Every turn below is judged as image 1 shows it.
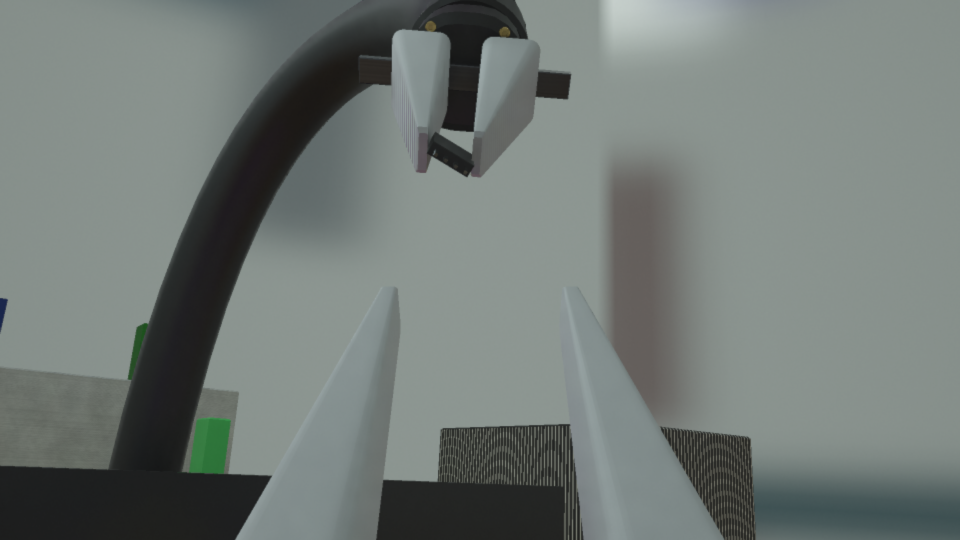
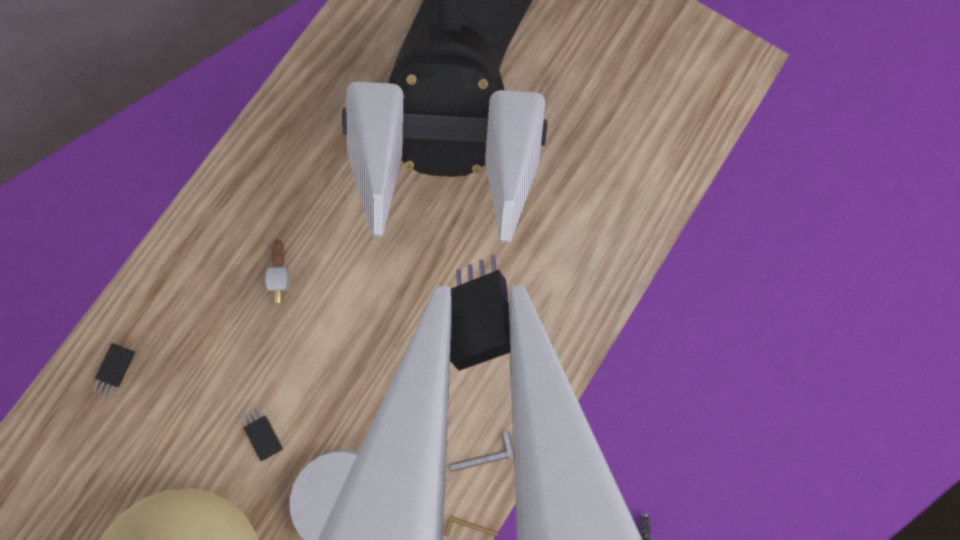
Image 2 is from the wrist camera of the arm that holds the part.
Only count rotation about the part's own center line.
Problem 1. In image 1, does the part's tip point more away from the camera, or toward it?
toward
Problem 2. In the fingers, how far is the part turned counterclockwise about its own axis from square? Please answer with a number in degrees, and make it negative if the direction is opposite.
-27.4
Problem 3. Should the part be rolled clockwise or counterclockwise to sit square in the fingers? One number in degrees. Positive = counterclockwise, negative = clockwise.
27.4
